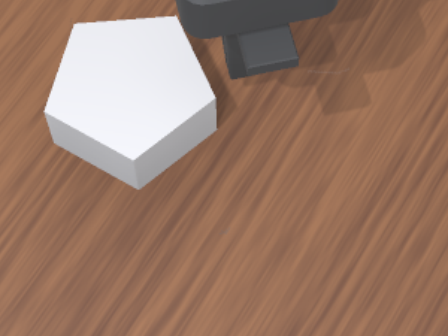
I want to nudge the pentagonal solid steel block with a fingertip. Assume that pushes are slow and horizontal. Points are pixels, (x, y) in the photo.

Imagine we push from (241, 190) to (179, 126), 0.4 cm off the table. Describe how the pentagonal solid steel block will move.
It slides, and turns counterclockwise by about 10° (seen from above).
